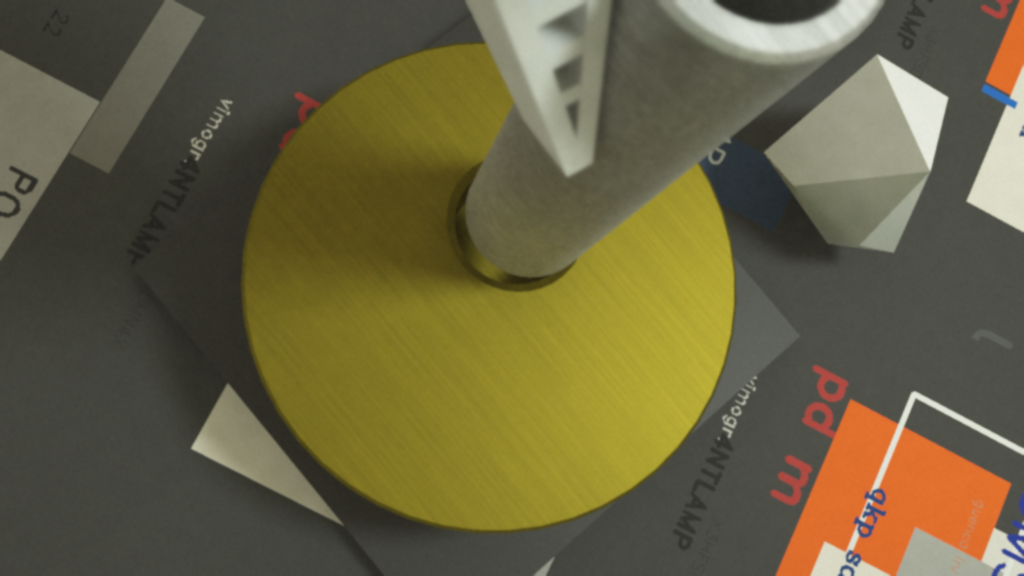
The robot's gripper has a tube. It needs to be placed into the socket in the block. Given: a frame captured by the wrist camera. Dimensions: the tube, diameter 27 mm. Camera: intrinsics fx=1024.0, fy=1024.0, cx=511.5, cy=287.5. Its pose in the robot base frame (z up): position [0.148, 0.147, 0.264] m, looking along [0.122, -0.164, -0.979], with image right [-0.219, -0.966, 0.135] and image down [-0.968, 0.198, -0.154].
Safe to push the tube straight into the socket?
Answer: Not yet. Swing the tube's rear end 2° to the left, pivoting on its tip. Shift the tube 1 mm to the left and 1 mm toward the top of the picture. Then push it straight in.
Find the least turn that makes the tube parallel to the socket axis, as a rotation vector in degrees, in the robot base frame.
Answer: [-2, 0, 0]
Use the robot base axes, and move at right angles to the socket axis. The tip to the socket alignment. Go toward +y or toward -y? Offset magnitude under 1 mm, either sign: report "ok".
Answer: ok
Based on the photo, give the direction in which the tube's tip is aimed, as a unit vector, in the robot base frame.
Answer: [0.01, 0.03, -1.00]
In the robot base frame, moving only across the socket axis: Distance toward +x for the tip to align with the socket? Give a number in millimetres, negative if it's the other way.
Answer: 1
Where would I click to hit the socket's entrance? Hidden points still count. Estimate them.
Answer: [517, 221]
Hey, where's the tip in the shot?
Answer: [529, 213]
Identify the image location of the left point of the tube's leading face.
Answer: [465, 210]
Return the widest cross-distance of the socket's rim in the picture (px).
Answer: 124 px
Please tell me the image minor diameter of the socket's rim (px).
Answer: 119 px
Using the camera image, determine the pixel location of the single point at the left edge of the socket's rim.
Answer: [455, 220]
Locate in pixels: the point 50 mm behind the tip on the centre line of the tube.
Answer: [587, 143]
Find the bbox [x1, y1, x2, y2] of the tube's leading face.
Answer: [465, 150, 592, 277]
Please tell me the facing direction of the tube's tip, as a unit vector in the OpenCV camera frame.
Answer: [-0.17, 0.16, 0.97]
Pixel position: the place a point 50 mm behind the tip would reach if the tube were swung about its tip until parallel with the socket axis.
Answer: [576, 143]
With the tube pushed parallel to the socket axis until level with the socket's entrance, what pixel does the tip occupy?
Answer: [520, 227]
